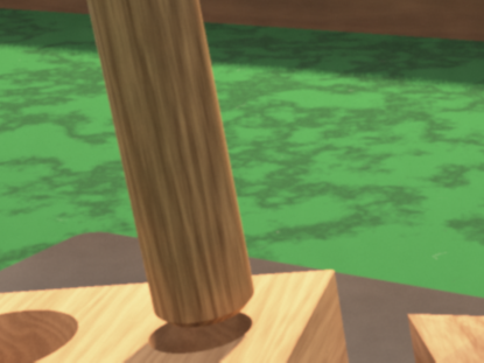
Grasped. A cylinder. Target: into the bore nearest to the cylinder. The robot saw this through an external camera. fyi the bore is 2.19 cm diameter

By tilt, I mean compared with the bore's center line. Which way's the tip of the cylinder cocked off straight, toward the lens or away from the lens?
Away
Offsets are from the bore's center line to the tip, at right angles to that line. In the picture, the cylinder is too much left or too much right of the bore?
Too much right
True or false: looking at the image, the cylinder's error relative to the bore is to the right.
True
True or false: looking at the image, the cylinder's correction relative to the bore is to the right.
False
